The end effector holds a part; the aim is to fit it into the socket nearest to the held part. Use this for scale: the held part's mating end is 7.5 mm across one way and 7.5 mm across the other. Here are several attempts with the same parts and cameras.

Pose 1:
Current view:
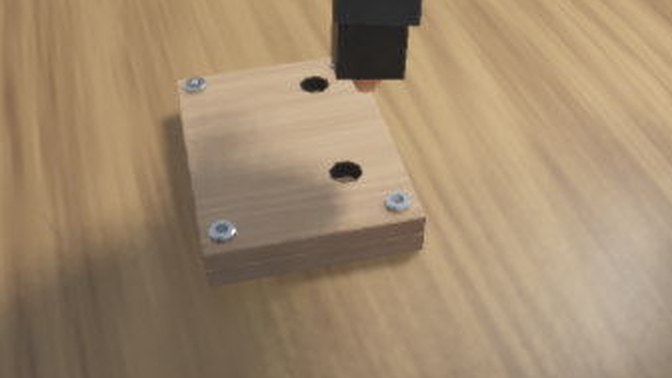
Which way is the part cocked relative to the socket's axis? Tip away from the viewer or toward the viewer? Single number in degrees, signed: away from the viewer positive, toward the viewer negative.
-7
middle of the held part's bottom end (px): [365, 88]

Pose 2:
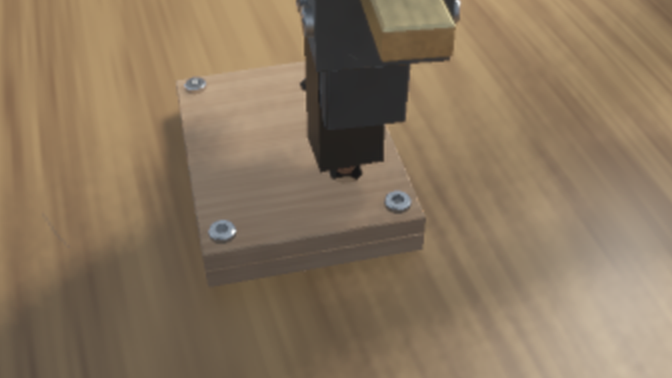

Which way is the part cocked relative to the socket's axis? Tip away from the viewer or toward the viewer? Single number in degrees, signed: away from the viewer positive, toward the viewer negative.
0
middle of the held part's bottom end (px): [344, 168]

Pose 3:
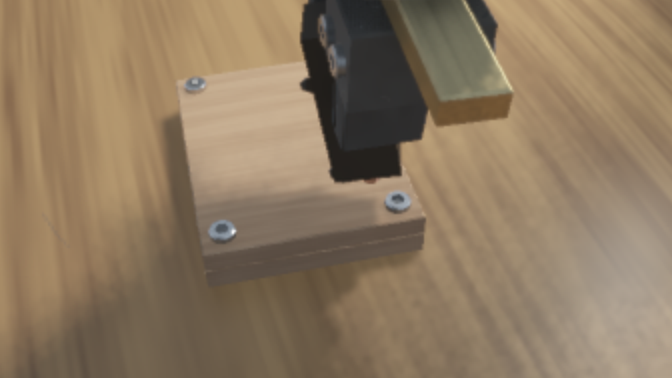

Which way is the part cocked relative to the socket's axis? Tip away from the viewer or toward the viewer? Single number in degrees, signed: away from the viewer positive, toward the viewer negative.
3
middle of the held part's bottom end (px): [371, 178]

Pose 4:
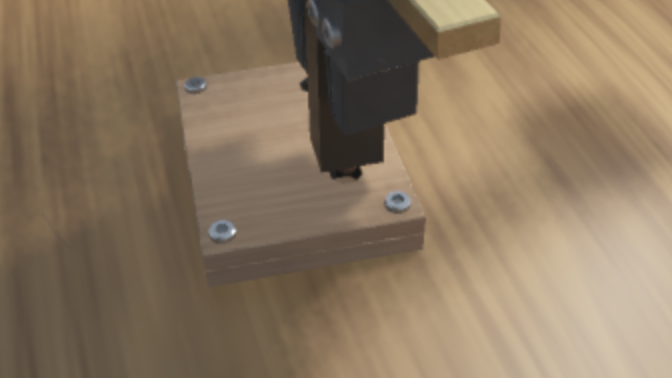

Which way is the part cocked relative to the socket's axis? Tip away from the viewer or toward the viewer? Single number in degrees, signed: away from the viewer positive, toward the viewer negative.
0
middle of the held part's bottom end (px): [346, 168]
